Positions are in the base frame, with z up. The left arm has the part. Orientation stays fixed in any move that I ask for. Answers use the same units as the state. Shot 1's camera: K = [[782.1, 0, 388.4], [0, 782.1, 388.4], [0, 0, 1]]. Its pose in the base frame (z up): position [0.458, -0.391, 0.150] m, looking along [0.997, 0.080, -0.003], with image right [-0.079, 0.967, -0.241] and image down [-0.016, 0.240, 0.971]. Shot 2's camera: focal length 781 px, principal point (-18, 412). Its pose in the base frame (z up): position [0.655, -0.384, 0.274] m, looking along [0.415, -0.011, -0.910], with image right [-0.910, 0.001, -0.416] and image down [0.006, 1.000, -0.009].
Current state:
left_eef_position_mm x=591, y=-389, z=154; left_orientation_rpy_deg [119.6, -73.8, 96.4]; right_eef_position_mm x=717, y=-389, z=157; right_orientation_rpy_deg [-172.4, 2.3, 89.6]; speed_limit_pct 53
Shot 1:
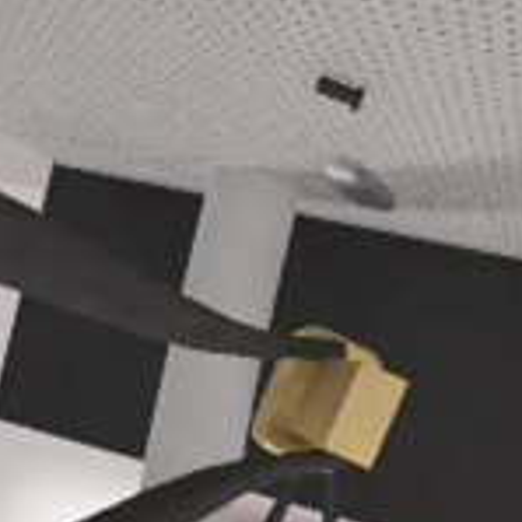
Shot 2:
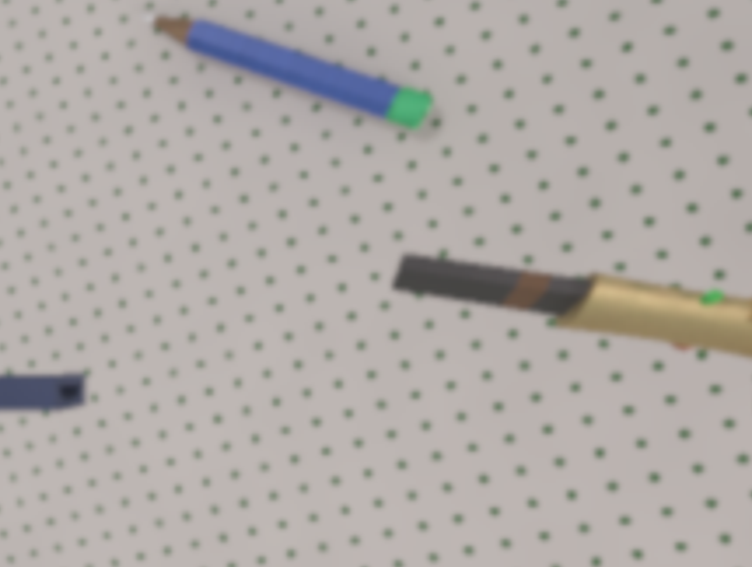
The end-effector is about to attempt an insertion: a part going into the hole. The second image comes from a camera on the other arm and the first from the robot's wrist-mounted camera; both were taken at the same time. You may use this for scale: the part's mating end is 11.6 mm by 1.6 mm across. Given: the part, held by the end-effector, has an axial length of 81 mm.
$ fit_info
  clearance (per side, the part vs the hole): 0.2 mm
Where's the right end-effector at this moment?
x=717, y=-389, z=157
